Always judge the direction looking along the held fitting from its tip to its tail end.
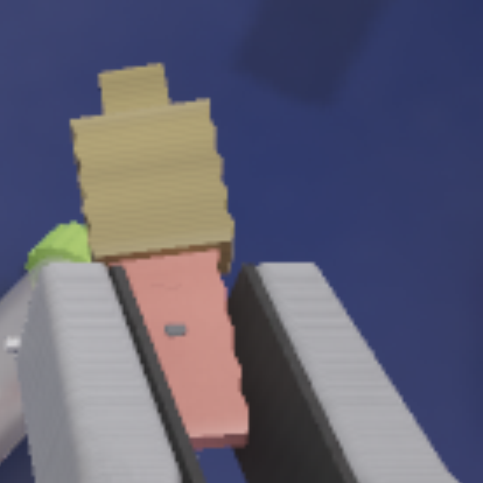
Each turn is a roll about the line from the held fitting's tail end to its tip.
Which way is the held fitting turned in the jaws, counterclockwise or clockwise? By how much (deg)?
Clockwise, 21 degrees
